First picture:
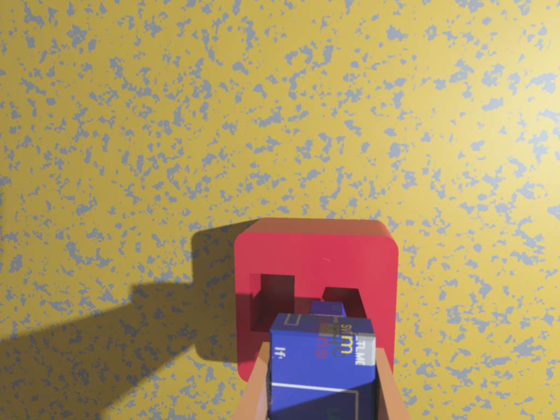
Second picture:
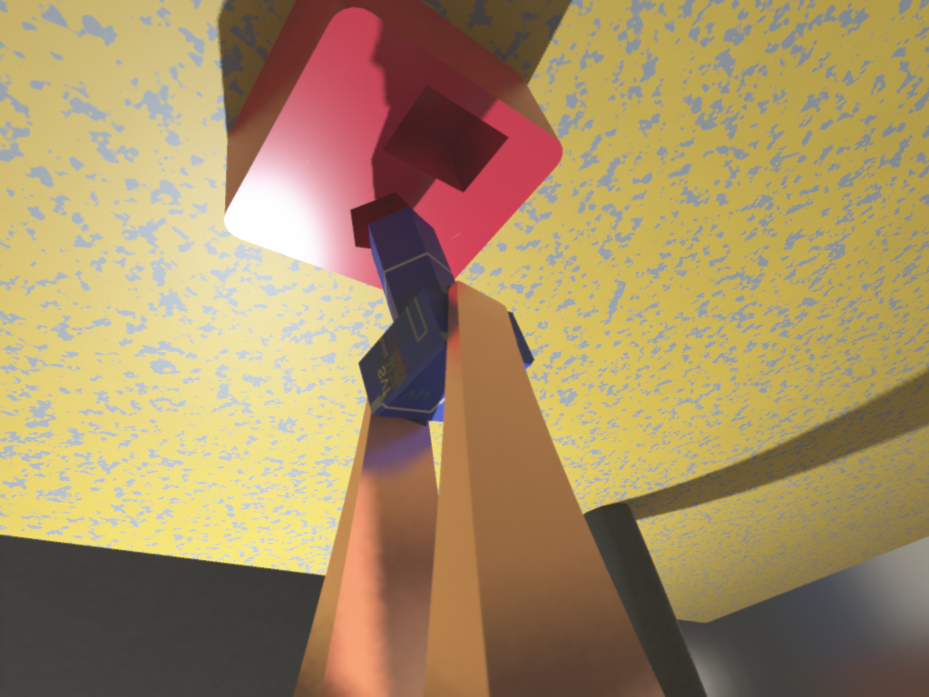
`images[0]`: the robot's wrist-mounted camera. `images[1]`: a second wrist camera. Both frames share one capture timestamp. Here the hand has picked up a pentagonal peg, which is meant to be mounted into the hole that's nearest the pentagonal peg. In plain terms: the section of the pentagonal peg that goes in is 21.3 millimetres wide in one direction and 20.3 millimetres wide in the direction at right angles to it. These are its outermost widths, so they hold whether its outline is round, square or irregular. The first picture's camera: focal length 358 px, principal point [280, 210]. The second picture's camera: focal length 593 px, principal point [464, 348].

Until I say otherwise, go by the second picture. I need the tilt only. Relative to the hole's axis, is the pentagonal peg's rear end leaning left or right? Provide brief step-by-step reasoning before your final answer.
Tip at [398, 232]
30 mm back along its center line: [424, 305]
If it were straight, that would be at [414, 302]
The difference has a component of 8.9 px right
At about 3.57 px/mm, that's 8.9 / 3.57 = 2.5 mm
Its rear end leans asin(2.5 / 30) = 5° that way, so its tip points left
Answer: right
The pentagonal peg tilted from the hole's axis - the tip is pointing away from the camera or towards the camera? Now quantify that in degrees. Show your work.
If it were straight, the pentagonal peg would be seen about 40° from end-on
It's seen about 45° from end-on
Its rear end leans 45 - 40 = 5° away from the camera, so its tip points towards the camera
Answer: 5 degrees towards
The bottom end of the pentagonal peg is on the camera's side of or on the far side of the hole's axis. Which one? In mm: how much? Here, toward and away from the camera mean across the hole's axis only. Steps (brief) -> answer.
The second picture: tip at [398, 232], hole at [385, 225]
The first picture: tip at [327, 320], hole at [341, 308]
Let g be the gap along the axis, d the offset away from the second picture's camera, and s the offset to the right in the second picture
s ≈ 3.5 mm
In the second picture it looks 3.0 mm out along the axis: 0.63 g + 0.77 d - 0.01 s = 3.0
In the first picture it looks 5.6 mm out along the axis: 0.4 g - 0.61 d - 0.68 s = 5.6
Solving: g = 11.5 mm, d = -5.5 mm
Answer: 5.5 mm to the camera's side
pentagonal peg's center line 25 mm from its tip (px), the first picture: [324, 341]
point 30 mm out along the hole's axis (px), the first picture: [341, 339]
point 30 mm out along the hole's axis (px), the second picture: [399, 289]
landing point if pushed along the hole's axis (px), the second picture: [392, 209]
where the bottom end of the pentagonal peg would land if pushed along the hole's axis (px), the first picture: [328, 309]
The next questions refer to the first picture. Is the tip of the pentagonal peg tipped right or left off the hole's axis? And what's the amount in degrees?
0 degrees
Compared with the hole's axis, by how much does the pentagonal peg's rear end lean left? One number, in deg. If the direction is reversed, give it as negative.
0
